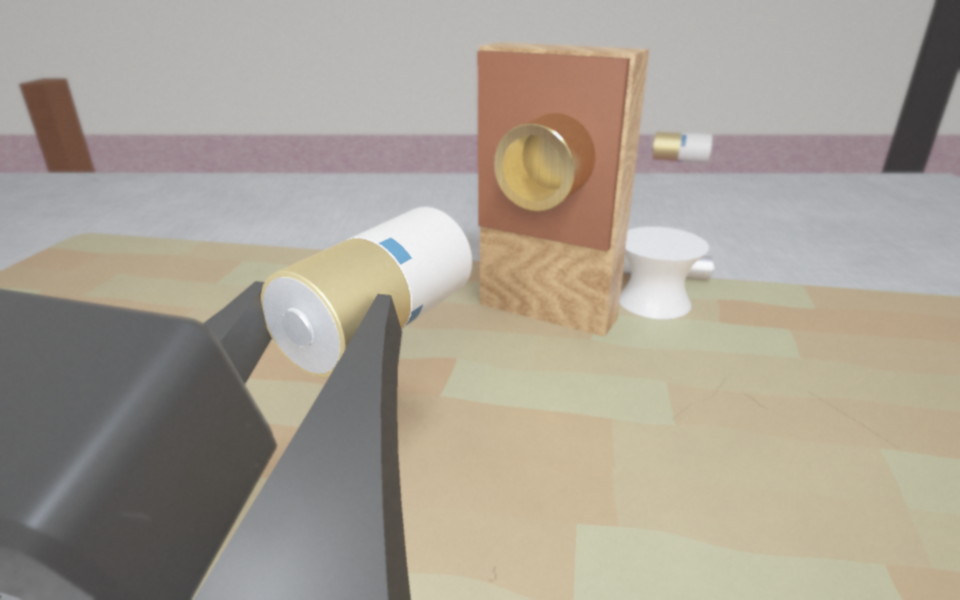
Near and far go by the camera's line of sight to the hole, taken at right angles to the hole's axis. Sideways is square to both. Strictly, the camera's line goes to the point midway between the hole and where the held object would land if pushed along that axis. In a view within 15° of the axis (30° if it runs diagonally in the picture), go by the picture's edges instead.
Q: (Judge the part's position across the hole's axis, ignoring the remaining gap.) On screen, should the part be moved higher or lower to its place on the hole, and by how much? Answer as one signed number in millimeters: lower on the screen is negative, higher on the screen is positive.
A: +6.3 mm
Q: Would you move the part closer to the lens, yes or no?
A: No
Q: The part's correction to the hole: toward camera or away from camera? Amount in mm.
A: Away from camera, 7.0 mm.
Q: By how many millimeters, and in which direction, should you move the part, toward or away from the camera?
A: 7.0 mm away from the camera
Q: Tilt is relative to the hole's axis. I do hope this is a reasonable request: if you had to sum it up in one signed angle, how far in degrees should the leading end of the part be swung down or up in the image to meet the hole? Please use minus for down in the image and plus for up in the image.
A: +2.1°
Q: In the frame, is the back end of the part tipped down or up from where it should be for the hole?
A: up
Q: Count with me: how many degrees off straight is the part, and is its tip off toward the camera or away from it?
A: 2.5 degrees, toward the camera.
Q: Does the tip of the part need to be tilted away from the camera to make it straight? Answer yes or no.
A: yes
